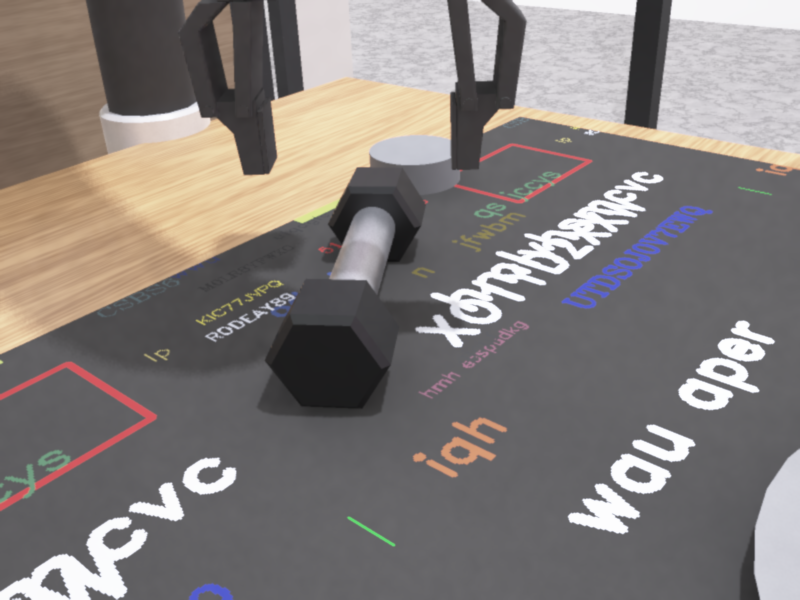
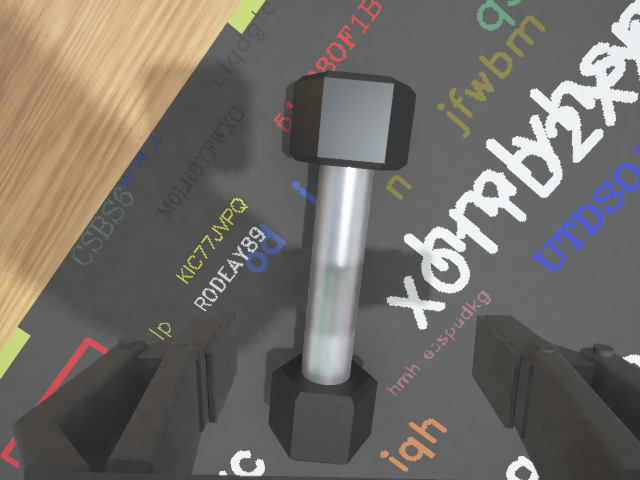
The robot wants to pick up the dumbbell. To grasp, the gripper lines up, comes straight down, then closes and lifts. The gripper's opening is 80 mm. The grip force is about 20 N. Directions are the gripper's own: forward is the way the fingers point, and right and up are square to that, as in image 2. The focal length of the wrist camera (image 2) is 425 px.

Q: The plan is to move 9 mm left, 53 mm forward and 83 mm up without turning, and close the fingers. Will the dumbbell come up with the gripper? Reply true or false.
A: false
